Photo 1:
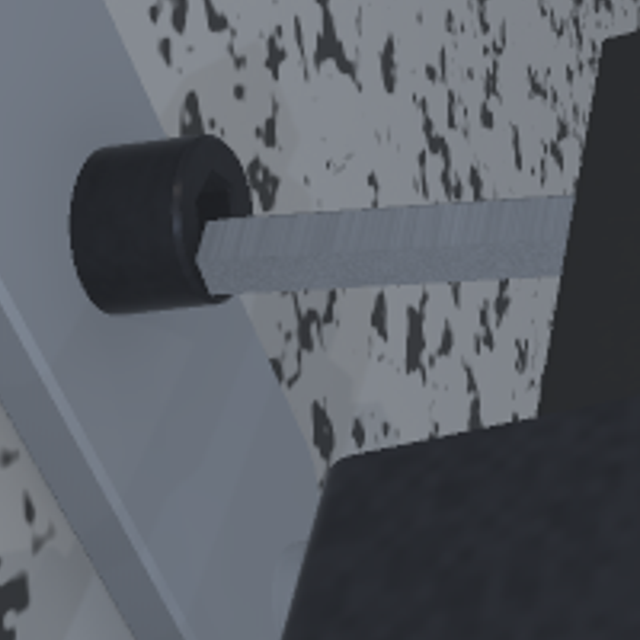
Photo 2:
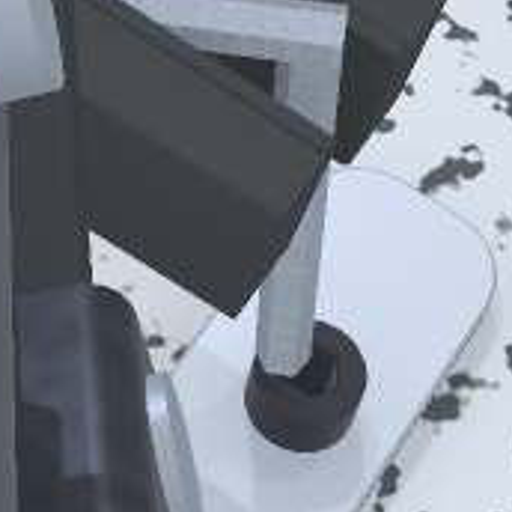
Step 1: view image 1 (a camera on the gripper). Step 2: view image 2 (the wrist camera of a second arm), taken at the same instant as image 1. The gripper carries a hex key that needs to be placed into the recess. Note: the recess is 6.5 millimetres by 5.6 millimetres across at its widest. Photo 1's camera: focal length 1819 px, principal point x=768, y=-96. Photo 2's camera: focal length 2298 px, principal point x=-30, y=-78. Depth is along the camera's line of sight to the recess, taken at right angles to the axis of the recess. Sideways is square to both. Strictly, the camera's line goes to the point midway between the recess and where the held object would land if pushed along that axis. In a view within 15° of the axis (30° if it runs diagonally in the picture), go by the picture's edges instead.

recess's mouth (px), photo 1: x=218, y=217
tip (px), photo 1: x=217, y=256
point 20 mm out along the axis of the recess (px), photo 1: x=478, y=186
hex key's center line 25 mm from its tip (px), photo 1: x=531, y=236
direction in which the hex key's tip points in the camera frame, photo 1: [-0.95, 0.11, 0.30]
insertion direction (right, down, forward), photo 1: [-0.98, 0.14, 0.15]
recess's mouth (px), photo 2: x=310, y=368
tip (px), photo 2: x=282, y=356
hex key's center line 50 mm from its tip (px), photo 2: x=309, y=59
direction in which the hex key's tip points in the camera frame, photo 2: [0.05, 0.69, 0.72]
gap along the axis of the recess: 0.7 mm
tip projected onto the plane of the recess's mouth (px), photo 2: x=281, y=359
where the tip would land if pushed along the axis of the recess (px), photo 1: x=209, y=257

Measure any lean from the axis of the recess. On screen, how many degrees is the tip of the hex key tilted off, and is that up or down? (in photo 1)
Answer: 3°, up

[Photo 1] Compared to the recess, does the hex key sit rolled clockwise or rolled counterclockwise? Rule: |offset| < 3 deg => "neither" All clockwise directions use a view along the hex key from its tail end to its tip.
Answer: counterclockwise

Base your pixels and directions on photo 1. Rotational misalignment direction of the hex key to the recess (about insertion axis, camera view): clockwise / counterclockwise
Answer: counterclockwise

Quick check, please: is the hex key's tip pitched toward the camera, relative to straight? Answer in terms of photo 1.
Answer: No

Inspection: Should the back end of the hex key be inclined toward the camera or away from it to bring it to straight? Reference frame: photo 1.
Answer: The back end should be inclined 9° away from the camera.

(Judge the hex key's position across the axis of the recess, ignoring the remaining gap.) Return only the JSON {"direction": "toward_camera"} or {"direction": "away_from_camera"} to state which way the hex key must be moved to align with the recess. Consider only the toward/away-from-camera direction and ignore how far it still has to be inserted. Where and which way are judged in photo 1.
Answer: {"direction": "away_from_camera"}

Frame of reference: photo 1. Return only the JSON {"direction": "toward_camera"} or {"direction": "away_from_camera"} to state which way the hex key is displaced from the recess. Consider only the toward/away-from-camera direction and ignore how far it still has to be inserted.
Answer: {"direction": "toward_camera"}
